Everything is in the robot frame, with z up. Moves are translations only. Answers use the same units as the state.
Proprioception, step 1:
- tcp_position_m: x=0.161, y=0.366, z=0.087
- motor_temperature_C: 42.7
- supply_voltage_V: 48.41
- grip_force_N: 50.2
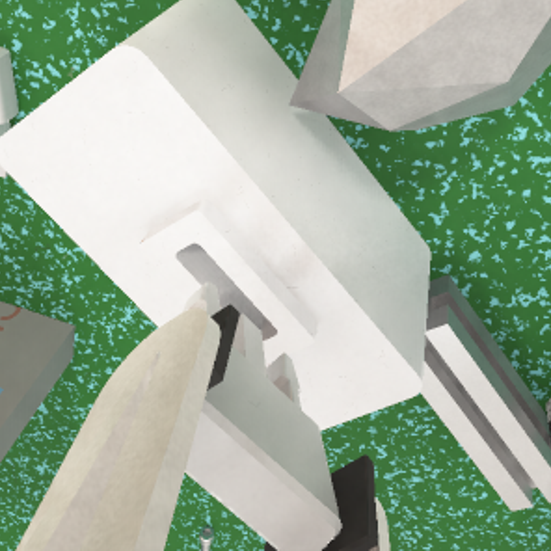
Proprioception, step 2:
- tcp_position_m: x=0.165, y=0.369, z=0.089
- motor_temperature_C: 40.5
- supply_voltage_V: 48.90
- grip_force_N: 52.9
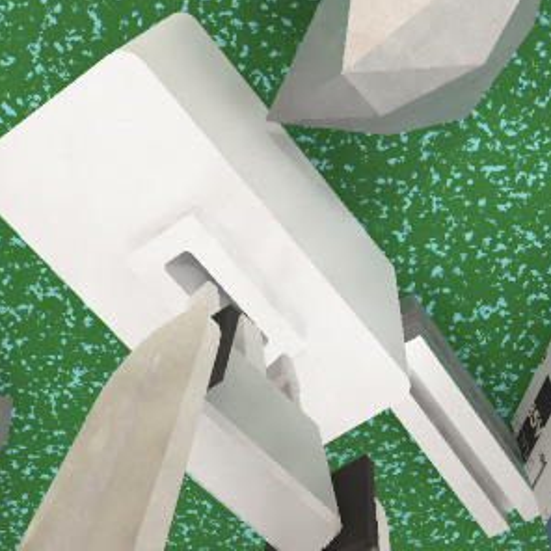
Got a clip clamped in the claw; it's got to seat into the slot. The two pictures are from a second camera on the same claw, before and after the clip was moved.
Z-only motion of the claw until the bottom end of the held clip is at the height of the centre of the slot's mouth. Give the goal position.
x=0.165, y=0.369, z=0.077
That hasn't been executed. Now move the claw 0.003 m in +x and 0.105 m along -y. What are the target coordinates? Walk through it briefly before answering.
Now at x=0.165, y=0.369, z=0.089
Move by x=0.003, y=-0.105, z=0.000
x: 0.165 + 0.003 = 0.168
y: 0.369 - 0.105 = 0.264
z: 0.089 + 0.000 = 0.089
Answer: x=0.168, y=0.264, z=0.089
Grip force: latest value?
52.9 N
